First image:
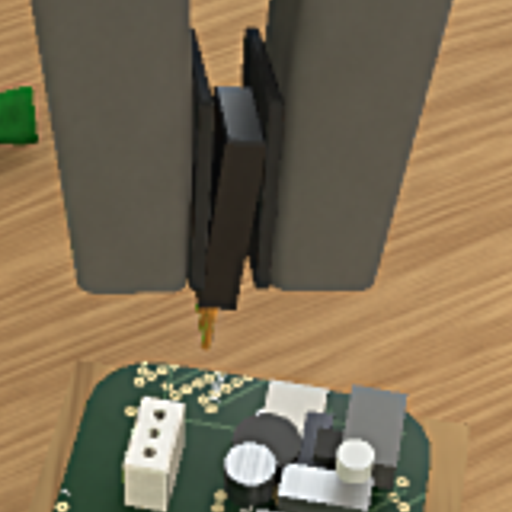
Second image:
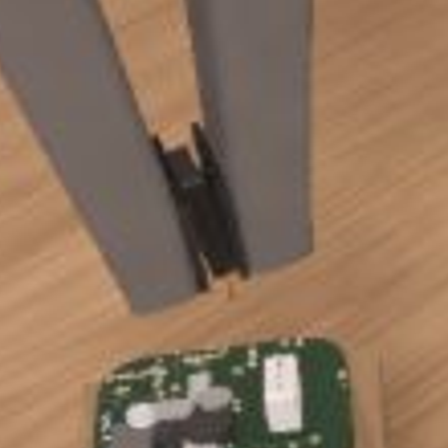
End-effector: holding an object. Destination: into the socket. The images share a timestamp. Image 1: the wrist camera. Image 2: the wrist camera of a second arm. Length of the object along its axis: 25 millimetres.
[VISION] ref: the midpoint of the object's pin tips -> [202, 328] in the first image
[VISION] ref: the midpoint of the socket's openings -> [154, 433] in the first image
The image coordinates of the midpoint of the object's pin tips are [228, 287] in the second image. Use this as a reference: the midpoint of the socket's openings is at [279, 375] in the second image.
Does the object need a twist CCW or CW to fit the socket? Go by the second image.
It needs a 17° twist CW.
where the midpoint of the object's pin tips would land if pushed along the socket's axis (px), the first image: [201, 441]
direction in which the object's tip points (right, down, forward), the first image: [-0.04, 0.62, 0.78]
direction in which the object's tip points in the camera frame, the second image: [0.12, 0.73, 0.67]
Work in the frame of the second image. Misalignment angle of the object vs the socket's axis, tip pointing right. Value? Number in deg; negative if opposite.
7
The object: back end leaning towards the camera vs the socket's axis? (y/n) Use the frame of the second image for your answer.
yes
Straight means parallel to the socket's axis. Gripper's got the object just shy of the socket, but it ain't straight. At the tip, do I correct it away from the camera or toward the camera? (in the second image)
Toward
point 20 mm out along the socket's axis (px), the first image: [151, 306]
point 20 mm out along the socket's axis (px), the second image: [260, 273]
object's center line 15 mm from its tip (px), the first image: [224, 206]
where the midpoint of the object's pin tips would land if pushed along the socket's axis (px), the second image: [246, 379]
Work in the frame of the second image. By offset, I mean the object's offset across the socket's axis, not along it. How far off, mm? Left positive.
5.0 mm
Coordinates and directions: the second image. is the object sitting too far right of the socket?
no
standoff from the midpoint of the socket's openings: 18.1 mm
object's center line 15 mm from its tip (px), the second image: [201, 216]
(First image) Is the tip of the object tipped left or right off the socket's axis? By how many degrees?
7° left
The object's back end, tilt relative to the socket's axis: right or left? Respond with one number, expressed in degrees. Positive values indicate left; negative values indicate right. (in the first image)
-7
